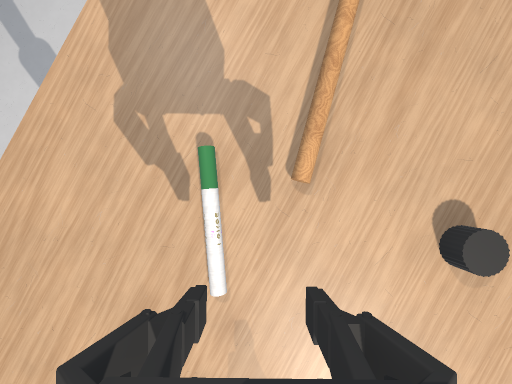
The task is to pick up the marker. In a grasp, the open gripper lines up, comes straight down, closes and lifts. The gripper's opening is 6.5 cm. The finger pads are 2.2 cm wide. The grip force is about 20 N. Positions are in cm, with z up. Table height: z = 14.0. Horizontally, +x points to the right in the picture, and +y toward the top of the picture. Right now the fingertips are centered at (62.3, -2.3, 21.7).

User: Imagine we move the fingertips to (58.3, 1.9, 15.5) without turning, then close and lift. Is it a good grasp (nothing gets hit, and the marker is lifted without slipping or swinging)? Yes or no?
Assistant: No
